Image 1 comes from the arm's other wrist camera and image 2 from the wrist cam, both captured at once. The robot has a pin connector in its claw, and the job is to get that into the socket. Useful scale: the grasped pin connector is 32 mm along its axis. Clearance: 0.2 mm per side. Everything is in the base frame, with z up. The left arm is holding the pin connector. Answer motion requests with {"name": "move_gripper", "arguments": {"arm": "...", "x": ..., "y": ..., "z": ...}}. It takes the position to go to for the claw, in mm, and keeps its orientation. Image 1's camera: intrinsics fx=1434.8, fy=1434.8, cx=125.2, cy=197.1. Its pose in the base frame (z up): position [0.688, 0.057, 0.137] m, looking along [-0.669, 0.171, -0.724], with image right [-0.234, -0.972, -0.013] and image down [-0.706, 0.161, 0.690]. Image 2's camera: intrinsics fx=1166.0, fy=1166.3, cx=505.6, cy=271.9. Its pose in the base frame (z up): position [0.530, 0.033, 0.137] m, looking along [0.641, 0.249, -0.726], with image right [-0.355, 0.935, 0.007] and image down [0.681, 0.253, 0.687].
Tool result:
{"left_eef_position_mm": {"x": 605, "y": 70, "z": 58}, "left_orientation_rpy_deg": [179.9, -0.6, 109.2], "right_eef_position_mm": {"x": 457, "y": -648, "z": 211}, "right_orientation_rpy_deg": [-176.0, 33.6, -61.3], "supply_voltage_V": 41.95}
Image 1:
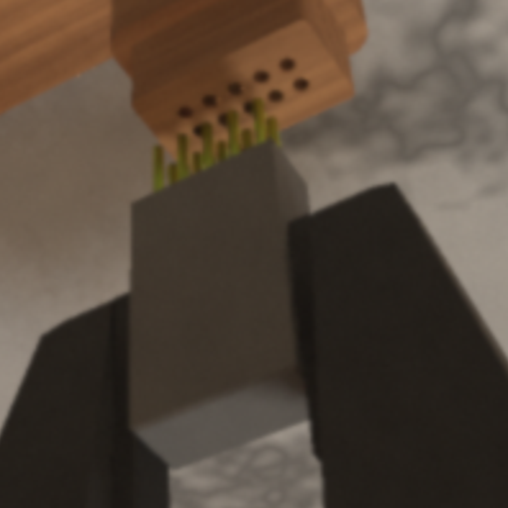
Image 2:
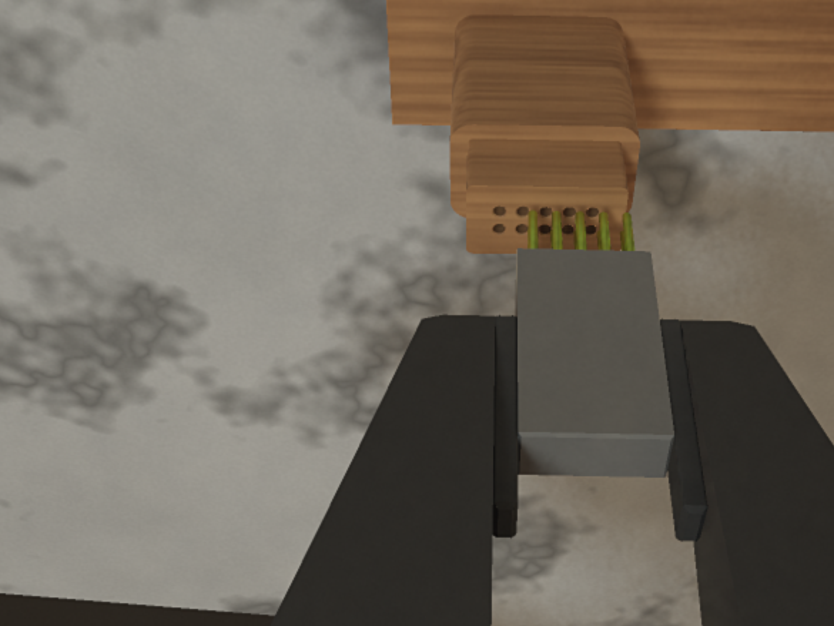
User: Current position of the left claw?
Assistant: {"x": 605, "y": 70, "z": 58}

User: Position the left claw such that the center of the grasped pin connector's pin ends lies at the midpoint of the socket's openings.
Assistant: {"name": "move_gripper", "arguments": {"arm": "left", "x": 607, "y": 67, "z": 56}}

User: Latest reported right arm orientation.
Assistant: [-176.0, 33.6, -61.3]

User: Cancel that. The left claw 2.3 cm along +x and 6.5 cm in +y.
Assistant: {"name": "move_gripper", "arguments": {"arm": "left", "x": 628, "y": 135, "z": 58}}
